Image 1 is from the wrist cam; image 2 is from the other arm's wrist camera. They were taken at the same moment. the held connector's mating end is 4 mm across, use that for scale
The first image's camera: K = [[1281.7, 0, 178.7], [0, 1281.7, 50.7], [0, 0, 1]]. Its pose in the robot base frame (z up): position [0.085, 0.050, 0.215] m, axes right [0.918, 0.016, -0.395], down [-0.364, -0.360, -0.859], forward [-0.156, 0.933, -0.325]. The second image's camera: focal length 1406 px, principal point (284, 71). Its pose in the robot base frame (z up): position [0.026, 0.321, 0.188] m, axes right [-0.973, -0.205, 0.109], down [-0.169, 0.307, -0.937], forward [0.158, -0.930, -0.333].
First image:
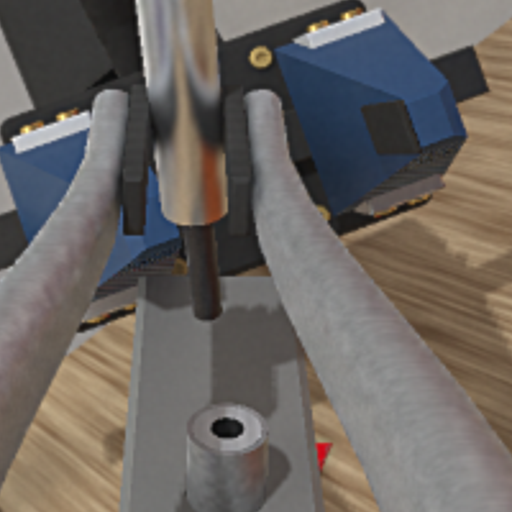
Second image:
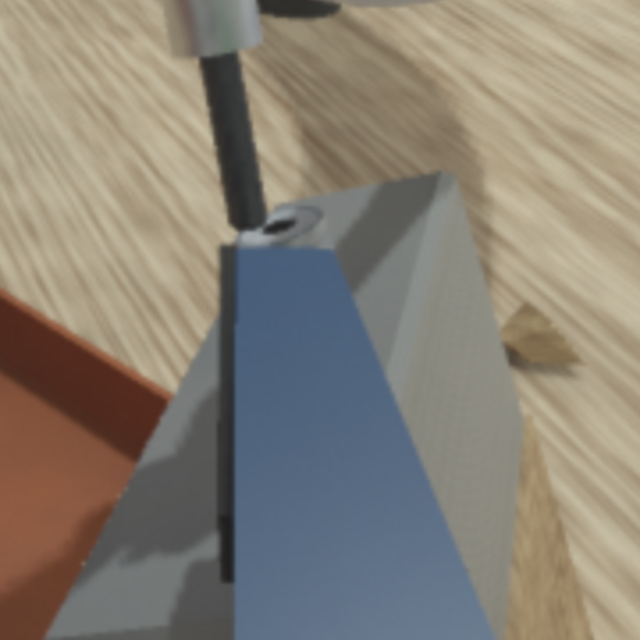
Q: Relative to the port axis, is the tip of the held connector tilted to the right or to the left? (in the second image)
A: left
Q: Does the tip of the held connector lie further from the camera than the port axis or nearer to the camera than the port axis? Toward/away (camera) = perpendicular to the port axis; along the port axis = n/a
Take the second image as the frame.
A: nearer
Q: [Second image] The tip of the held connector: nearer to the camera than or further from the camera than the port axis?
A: nearer
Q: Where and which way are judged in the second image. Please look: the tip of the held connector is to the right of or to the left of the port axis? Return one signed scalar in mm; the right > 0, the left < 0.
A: -3
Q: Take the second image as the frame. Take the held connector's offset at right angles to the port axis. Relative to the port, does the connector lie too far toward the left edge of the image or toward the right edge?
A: It lies too far toward the left edge.
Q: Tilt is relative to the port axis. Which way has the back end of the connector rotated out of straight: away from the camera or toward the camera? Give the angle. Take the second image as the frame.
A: Away from the camera, 5°
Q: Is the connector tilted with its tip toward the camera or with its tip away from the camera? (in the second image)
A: It's tilted 5° with its tip toward the camera.
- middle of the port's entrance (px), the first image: (227, 428)
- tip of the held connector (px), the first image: (208, 314)
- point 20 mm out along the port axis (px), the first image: (229, 289)
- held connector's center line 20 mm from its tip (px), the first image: (194, 192)
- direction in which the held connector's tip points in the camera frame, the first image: [0.09, 0.88, 0.47]
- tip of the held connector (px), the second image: (249, 227)
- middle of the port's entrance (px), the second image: (278, 226)
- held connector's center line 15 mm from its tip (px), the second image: (223, 79)
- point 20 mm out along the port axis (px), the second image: (225, 58)
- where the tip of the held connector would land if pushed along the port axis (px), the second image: (268, 286)
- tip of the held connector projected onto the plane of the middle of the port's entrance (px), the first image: (207, 355)
